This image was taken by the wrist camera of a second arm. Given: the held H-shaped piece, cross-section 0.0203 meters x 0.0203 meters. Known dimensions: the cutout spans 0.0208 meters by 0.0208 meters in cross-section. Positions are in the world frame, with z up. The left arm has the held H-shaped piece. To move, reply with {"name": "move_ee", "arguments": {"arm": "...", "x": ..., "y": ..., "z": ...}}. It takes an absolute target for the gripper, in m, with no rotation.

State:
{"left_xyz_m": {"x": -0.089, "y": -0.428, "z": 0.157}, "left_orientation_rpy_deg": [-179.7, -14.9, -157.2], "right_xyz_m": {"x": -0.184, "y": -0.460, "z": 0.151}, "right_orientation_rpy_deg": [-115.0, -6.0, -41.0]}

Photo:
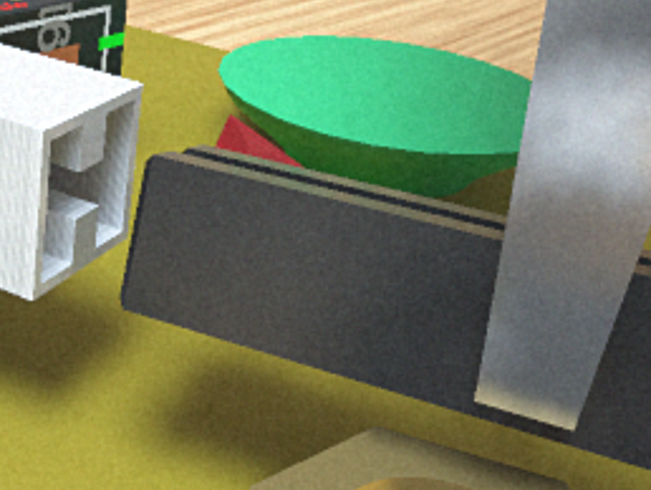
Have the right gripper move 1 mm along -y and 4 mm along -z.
{"name": "move_ee", "arguments": {"arm": "right", "x": -0.184, "y": -0.461, "z": 0.147}}
